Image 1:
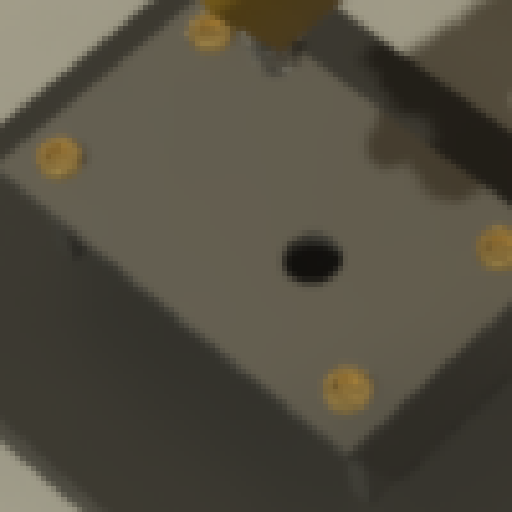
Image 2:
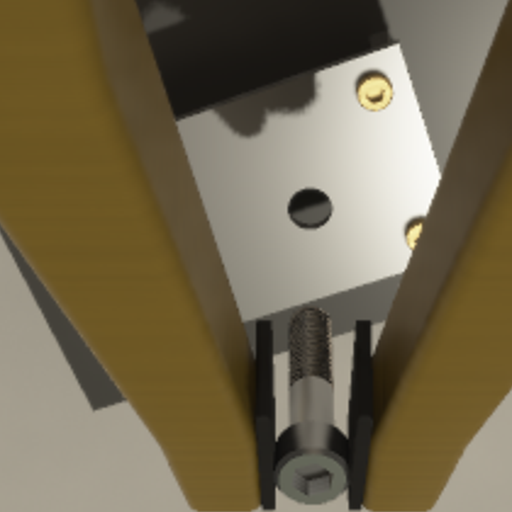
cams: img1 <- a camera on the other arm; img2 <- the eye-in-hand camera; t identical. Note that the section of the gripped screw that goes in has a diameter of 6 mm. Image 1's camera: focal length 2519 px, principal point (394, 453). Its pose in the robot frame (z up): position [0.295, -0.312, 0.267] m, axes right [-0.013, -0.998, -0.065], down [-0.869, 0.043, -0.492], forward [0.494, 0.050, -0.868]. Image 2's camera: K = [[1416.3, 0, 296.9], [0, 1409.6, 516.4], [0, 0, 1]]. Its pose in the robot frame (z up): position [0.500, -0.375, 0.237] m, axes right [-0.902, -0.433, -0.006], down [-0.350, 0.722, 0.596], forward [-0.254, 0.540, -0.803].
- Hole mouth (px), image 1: (312, 258)
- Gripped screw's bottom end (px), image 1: (277, 52)
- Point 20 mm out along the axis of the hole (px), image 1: (295, 155)
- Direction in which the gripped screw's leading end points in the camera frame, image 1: [0.15, 0.44, 0.88]
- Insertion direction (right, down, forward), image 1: [0.07, 0.49, 0.87]
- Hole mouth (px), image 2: (310, 209)
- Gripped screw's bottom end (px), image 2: (310, 322)
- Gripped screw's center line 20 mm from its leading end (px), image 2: (311, 412)
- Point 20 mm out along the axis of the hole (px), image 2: (310, 265)
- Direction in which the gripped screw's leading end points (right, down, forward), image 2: [0.00, -0.68, 0.74]
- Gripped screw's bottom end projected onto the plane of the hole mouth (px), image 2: (310, 209)
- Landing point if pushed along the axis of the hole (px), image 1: (312, 258)

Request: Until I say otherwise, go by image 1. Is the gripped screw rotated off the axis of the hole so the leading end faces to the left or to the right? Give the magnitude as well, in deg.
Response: Can't tell exactly from this view: probably between 24.0° left and 12.0° right. I'd look again from closer, or from another side.

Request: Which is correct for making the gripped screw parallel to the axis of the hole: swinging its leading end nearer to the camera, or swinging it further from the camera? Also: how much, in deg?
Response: Unclear from this view: probably between 29.0° nearer and 7.0° further. A closer look or another angle would help.

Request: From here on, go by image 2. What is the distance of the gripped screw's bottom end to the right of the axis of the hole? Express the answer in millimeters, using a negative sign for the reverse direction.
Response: 0.0
